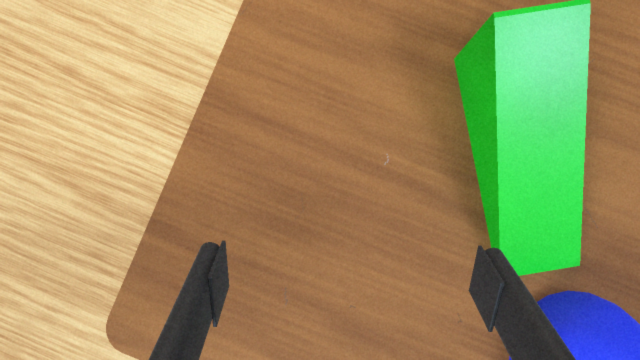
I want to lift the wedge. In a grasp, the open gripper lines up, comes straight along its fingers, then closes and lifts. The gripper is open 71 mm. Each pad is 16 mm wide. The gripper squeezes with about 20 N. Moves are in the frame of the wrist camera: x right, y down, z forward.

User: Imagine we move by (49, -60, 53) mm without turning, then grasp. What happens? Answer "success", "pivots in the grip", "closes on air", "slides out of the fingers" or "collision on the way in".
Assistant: collision on the way in
